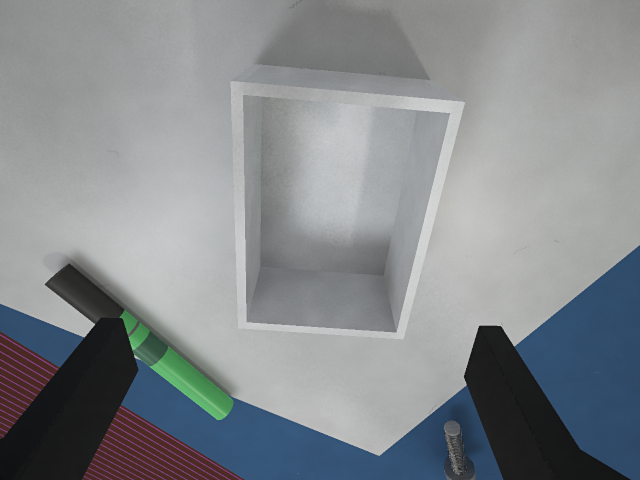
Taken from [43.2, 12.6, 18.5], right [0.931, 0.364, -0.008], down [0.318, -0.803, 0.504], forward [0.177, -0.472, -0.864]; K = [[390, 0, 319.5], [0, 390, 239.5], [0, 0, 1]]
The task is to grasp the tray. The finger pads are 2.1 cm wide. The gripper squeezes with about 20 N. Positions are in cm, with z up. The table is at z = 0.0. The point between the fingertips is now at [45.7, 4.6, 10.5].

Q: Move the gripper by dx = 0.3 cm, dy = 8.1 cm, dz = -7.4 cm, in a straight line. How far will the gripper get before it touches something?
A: About 8.4 cm

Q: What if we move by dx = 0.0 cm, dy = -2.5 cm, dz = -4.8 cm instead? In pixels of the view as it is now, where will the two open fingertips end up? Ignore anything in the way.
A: [171, 301] and [401, 306]

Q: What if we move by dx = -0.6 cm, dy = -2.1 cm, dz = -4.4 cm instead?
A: [155, 295] and [394, 300]

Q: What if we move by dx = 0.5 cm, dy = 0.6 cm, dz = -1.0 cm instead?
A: [162, 312] and [484, 319]

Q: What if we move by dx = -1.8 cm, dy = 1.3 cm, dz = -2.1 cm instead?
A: [106, 251] and [420, 257]
